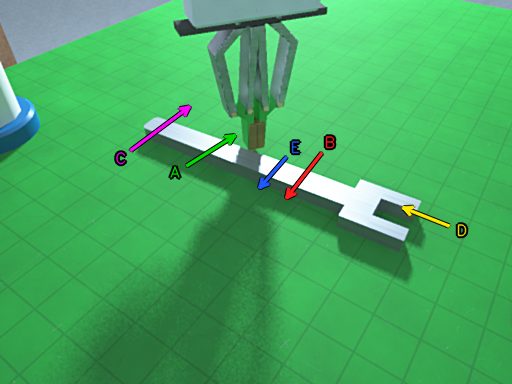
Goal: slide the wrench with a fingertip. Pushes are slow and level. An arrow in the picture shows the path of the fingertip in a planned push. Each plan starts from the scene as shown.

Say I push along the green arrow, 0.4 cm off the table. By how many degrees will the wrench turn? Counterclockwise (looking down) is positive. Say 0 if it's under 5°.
-21

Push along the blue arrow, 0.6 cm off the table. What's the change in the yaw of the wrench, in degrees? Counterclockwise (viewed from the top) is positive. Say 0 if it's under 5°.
12

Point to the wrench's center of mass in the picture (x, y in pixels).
[274, 174]
